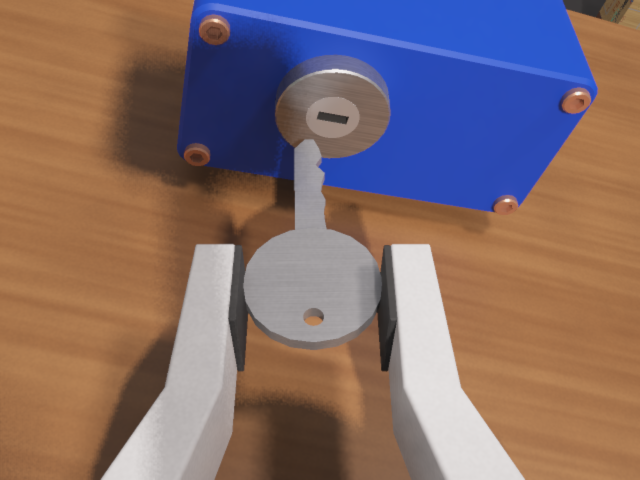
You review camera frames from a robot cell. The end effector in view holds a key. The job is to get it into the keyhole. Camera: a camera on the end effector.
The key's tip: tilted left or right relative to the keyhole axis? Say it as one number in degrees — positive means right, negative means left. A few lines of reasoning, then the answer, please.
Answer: Tip at (309, 142)
50 mm back along its center line: (313, 324)
If it were straight, that would be at (308, 323)
The difference has a component of 5.5 px right
At about 5.24 px/mm, that's 5.5 / 5.24 = 1.0 mm
Its rear end leans asin(1.0 / 50) = 1° that way, so its tip points left
Answer: -1

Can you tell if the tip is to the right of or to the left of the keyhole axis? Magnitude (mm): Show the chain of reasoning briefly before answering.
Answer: Tip at (309, 142), keyhole at (332, 117)
Gap along the axis ≈ 6.4 mm
Pushed straight in, it lands at (309, 124)
Its miss has a component of 23.7 px left
Scale that way ≈ 4.16 px/mm
Offset = 23.7 / 4.16 = 5.7 mm
Answer: left, 5.7 mm

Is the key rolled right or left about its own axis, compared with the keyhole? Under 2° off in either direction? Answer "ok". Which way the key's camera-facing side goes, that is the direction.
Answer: left

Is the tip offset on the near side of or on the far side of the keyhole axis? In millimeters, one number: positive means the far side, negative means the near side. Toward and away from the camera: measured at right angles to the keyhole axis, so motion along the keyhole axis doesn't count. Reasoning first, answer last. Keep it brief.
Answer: Tip at (309, 142), keyhole at (332, 117)
Gap along the axis ≈ 6.4 mm
Pushed straight in, it lands at (309, 124)
Its miss has a component of 6.2 px to the far side
Scale that way ≈ 3.17 px/mm
Offset = 6.2 / 3.17 = 2.0 mm
Answer: 2.0

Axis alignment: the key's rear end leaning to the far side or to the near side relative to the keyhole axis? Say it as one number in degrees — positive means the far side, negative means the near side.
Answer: 0

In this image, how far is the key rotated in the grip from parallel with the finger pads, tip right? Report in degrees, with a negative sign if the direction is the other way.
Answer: -1
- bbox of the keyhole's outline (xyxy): [316, 111, 349, 124]
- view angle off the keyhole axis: 41°
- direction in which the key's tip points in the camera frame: [-0.02, -0.78, 0.62]
